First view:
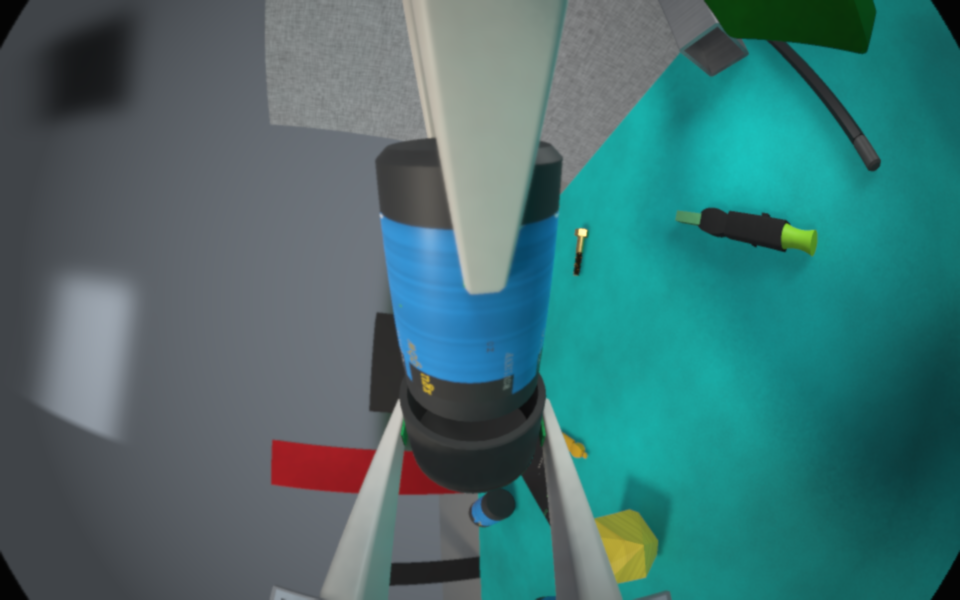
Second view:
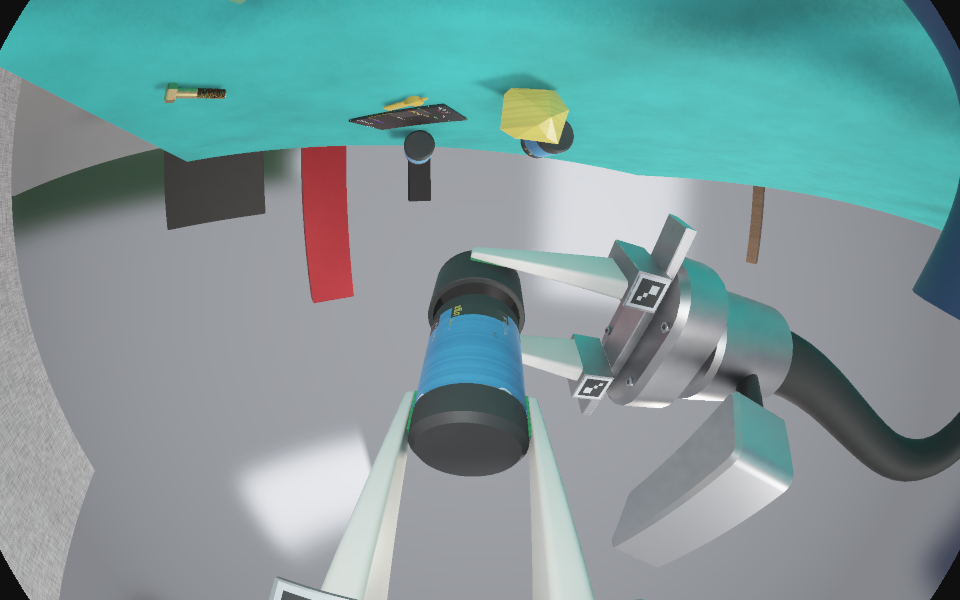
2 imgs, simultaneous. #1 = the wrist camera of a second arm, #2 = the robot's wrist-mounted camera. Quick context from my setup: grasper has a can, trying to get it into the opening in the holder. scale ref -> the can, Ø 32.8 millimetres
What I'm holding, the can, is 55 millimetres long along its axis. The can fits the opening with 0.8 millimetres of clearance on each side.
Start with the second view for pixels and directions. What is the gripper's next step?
It's lined up and straight, so push it straight in.
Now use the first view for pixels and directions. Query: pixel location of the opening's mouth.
(472, 387)
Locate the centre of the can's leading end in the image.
(472, 375)
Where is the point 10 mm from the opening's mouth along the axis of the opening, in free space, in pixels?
(471, 358)
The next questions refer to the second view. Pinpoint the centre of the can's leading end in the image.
(475, 327)
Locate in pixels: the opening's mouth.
(476, 320)
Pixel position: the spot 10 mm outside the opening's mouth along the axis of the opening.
(475, 336)
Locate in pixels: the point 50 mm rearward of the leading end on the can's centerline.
(468, 438)
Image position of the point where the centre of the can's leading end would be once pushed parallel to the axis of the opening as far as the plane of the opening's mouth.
(476, 320)
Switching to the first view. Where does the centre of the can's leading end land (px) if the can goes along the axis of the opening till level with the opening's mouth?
(472, 387)
